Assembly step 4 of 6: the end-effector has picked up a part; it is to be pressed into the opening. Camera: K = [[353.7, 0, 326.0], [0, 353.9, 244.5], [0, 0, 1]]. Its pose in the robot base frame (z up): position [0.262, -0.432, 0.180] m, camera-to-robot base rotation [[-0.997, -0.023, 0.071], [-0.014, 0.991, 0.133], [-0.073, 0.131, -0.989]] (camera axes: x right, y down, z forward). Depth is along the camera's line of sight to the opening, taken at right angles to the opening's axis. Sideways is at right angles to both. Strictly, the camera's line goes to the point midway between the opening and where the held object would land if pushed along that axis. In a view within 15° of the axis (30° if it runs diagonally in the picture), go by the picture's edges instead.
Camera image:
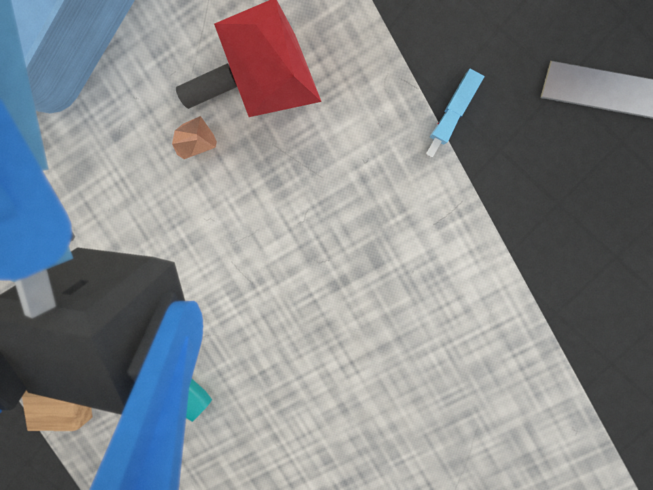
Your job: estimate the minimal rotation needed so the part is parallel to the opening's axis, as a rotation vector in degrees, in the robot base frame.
[-6, 3, 6]

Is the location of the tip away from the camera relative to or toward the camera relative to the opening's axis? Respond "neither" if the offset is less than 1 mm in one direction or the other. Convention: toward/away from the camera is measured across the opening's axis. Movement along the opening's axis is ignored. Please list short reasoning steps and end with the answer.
Tip at (40, 311), opening at (75, 287)
Gap along the axis ≈ 0.7 mm
Pushed straight in, it lands at (42, 314)
Its miss has a component of 13.4 px toward the camera
Scale that way ≈ 3.09 px/mm
Offset = 13.4 / 3.09 = 4.3 mm
Answer: Toward

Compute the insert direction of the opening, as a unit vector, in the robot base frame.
[0.00, 0.92, -0.39]

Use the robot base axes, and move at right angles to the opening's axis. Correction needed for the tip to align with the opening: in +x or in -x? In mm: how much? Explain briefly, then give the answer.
Move right ≈ 5.4 mm, along [-0.66, -0.29, -0.69]
Move away from the camera ≈ 4.3 mm, along [0.75, -0.26, -0.61]
x: 5.4 × -0.66 + 4.3 × 0.75 = -0.3 mm
Answer: -x, 0.3 mm

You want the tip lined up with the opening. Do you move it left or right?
Right

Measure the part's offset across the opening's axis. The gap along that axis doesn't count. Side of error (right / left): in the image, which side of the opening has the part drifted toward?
Left

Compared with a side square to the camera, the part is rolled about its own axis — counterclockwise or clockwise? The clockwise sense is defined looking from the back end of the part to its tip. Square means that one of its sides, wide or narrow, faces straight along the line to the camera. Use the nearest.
Counterclockwise

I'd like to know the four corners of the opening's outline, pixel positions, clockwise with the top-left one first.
(61, 293), (80, 279), (89, 281), (70, 295)

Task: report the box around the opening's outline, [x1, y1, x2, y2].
[61, 279, 89, 295]

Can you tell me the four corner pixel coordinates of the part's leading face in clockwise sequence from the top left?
(25, 315), (49, 303), (55, 306), (31, 318)

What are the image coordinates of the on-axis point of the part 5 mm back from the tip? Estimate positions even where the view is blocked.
(33, 283)

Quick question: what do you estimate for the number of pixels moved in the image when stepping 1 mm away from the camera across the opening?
2.9

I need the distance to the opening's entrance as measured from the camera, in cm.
7.5 cm

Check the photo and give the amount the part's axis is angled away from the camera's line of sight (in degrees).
59°

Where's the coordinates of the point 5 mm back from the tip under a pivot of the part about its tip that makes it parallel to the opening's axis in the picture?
(26, 284)
